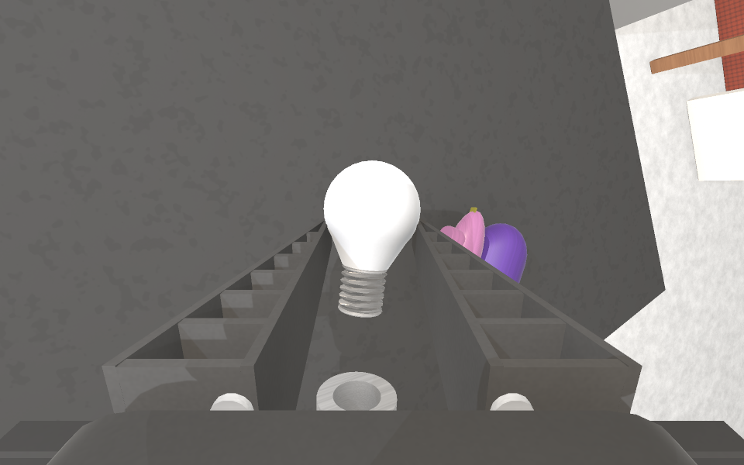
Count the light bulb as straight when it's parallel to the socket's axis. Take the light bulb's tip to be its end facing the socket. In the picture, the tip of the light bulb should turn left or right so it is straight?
right
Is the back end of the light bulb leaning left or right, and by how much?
Right, 5°
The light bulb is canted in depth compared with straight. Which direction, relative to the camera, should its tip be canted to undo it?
Away from the camera
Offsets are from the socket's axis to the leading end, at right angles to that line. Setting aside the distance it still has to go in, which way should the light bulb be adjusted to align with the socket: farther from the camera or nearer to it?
Nearer
